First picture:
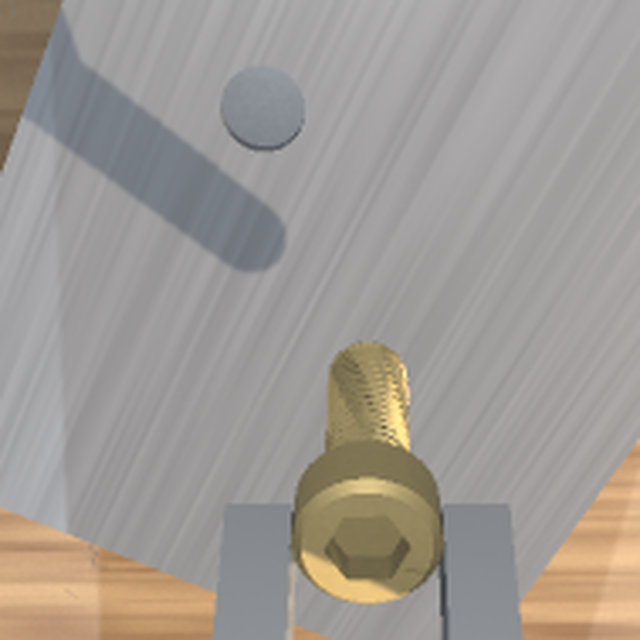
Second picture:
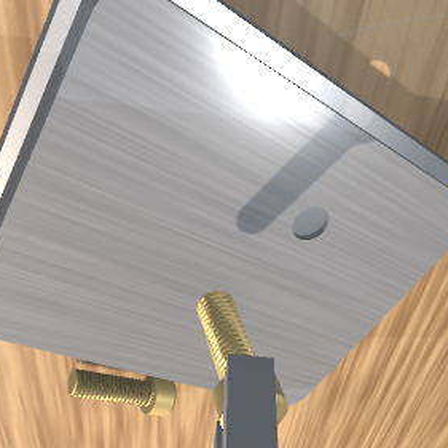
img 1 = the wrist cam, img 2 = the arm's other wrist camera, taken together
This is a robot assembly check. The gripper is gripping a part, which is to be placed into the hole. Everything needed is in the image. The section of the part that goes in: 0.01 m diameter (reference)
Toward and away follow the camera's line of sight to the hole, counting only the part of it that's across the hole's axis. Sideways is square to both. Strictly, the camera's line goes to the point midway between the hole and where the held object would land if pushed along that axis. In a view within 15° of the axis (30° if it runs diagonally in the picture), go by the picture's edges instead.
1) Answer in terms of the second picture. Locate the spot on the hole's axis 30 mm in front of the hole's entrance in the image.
(352, 297)
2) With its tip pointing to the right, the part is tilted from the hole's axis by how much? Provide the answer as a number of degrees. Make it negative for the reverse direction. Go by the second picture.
0
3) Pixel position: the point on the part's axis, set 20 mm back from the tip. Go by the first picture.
(367, 457)
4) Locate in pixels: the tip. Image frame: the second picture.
(214, 304)
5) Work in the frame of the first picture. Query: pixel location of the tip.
(367, 375)
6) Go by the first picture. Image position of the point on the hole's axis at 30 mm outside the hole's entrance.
(242, 193)
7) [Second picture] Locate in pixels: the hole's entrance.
(310, 223)
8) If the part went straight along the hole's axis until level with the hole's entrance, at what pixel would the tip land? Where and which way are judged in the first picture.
(367, 326)
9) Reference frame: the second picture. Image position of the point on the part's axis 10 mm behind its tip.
(224, 331)
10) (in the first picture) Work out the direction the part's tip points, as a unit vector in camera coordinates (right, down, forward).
[0.00, -0.56, 0.83]
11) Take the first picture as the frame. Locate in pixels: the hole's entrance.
(262, 109)
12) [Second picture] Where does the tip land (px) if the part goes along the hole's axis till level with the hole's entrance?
(202, 269)
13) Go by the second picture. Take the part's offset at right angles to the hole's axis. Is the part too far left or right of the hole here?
left
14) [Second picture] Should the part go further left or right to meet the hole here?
right
